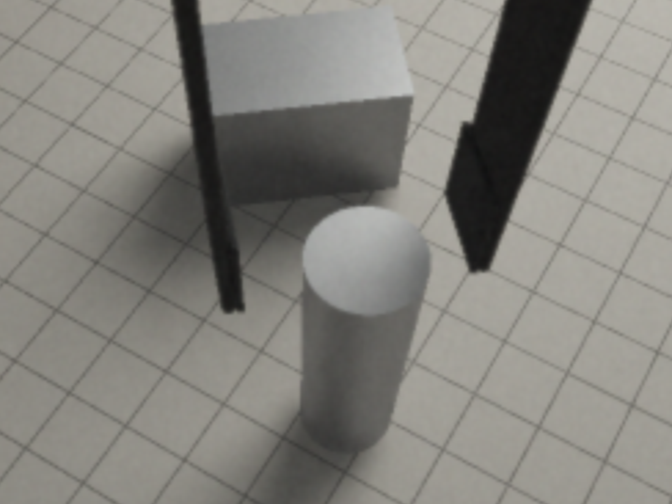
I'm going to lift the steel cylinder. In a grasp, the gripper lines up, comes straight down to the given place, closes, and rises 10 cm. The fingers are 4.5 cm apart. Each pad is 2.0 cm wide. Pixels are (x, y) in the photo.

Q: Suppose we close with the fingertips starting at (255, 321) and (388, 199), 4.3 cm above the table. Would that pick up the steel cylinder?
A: No.
